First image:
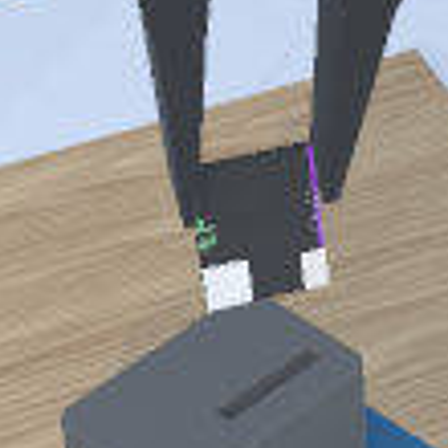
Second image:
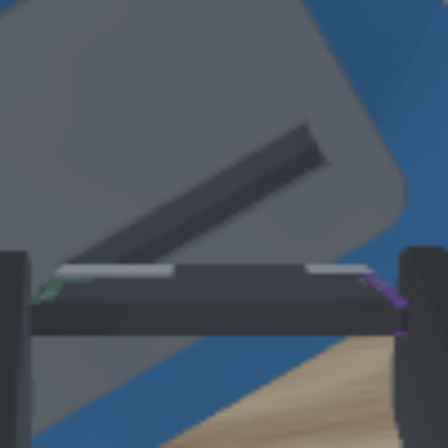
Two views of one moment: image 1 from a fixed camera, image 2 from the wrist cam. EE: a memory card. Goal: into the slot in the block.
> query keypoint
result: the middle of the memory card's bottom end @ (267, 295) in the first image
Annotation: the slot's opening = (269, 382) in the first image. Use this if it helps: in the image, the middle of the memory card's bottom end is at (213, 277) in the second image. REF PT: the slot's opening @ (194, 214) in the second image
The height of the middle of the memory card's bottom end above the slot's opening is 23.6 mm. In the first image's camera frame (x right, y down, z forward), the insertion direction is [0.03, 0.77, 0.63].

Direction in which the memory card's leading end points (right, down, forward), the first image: [0.09, 0.82, 0.56]

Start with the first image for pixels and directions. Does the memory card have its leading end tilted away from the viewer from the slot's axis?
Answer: No

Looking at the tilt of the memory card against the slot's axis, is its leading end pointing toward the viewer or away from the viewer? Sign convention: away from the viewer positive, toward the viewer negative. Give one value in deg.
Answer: -5

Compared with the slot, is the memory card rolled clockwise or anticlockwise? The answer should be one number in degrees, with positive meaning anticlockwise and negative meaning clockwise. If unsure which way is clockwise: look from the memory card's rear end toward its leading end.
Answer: -30

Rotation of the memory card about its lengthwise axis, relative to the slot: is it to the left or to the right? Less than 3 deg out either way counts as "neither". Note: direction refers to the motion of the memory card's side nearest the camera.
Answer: Left
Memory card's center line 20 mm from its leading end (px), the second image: (215, 301)

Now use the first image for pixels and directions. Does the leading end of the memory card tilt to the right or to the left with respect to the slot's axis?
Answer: Right
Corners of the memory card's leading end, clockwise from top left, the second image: (62, 264), (364, 264), (364, 290), (62, 290)
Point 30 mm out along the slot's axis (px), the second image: (206, 273)
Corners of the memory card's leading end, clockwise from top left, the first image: (206, 306), (326, 278), (329, 284), (208, 312)

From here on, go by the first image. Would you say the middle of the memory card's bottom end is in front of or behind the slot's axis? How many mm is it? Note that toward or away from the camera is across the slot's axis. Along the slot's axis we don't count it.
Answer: In front, 1.3 mm

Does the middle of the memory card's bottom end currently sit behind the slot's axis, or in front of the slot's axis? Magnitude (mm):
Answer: In front, 1.3 mm
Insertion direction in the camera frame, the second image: [-0.02, -0.10, 0.99]
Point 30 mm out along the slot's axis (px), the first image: (260, 266)
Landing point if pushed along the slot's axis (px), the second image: (202, 230)
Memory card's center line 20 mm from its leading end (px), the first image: (256, 209)
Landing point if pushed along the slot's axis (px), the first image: (274, 386)

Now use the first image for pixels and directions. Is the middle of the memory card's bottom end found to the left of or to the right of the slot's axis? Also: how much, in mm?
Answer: Right, 1.0 mm

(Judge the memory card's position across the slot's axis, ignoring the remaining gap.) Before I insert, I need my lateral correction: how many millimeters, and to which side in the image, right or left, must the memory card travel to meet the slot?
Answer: 1.0 mm, left
